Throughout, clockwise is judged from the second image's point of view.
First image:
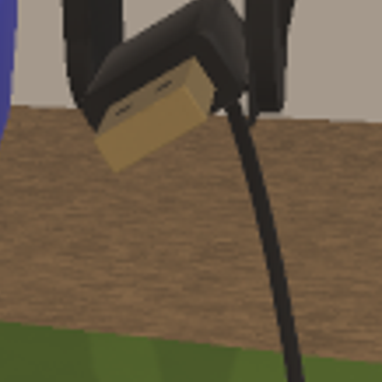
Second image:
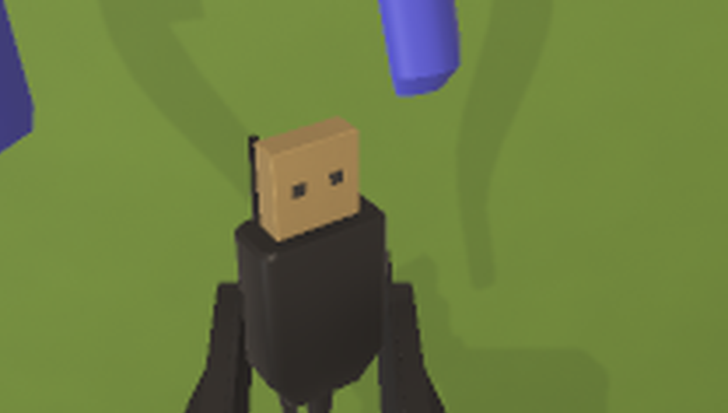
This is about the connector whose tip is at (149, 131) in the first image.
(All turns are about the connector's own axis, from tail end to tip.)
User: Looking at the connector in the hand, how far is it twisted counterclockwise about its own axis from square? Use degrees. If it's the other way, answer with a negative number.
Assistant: +31
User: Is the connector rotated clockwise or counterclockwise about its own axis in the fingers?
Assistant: counterclockwise
